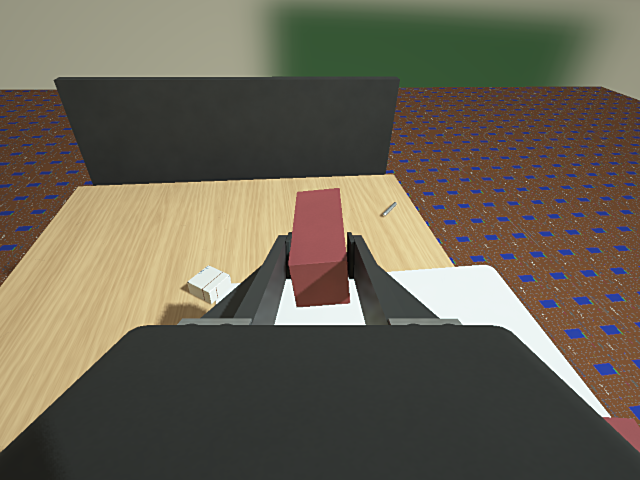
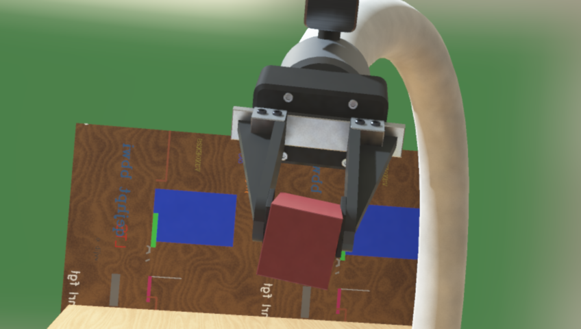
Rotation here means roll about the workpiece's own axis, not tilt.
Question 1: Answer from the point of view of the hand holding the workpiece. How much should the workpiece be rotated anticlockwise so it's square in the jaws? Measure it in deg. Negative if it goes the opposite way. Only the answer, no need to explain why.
-6
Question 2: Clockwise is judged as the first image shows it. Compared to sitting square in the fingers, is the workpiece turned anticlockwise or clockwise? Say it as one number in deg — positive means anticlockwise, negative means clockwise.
6
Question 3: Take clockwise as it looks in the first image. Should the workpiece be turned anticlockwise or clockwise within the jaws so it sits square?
clockwise
